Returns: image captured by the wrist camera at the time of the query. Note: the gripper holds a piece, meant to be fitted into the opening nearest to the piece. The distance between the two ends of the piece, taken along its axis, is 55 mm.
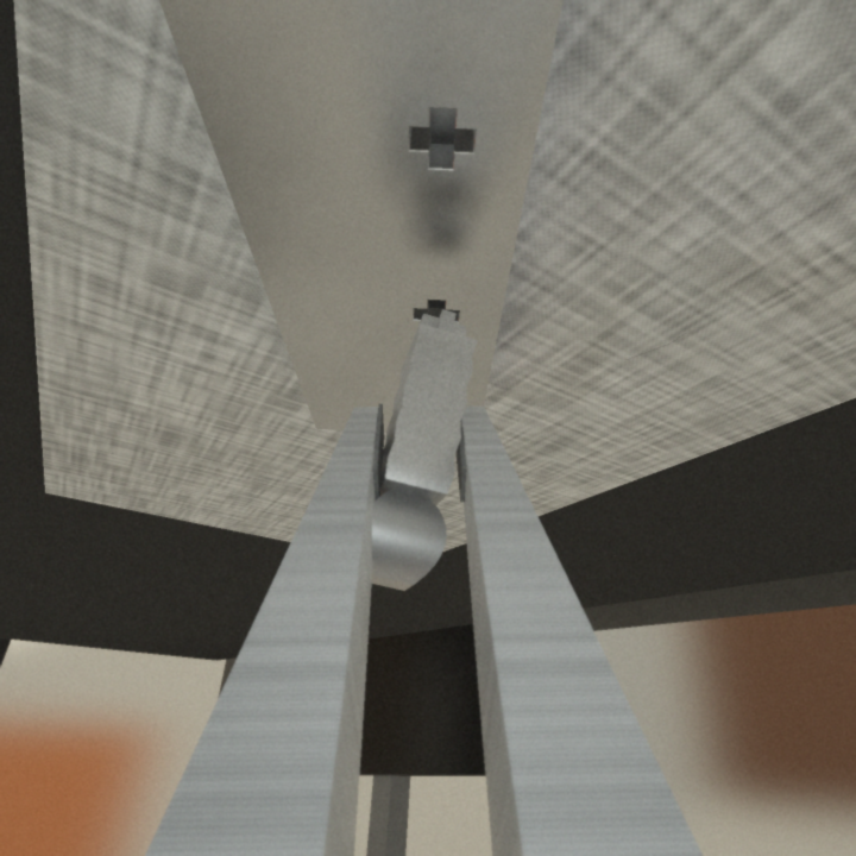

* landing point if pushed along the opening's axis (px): [446, 279]

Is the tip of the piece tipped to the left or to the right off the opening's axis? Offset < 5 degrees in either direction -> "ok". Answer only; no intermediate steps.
right

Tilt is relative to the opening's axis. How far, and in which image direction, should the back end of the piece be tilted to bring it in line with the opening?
7° to the right
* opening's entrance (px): [436, 315]

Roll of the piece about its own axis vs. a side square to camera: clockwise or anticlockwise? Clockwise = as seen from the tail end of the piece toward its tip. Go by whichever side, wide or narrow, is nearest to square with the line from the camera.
clockwise

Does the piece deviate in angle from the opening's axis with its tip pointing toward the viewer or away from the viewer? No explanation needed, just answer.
toward

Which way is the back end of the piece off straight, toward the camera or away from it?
Away from the camera, by 3°.
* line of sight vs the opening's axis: 51 degrees

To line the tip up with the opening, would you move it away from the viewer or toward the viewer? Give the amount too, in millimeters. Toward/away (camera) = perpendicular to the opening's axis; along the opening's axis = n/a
12.7 mm away

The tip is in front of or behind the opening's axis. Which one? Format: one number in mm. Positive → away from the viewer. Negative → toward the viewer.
-12.7
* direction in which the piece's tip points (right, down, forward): [0.18, -0.89, 0.42]
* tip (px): [443, 323]
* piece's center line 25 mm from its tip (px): [421, 426]

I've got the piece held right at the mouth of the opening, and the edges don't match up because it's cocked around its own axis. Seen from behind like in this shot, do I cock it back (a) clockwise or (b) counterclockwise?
b
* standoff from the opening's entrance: 12.5 mm
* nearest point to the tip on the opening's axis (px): [433, 357]
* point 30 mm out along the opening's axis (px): [429, 422]

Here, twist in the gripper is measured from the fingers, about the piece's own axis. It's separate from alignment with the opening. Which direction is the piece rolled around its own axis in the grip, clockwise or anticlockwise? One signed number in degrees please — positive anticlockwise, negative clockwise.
-13
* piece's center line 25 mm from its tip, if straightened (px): [438, 426]
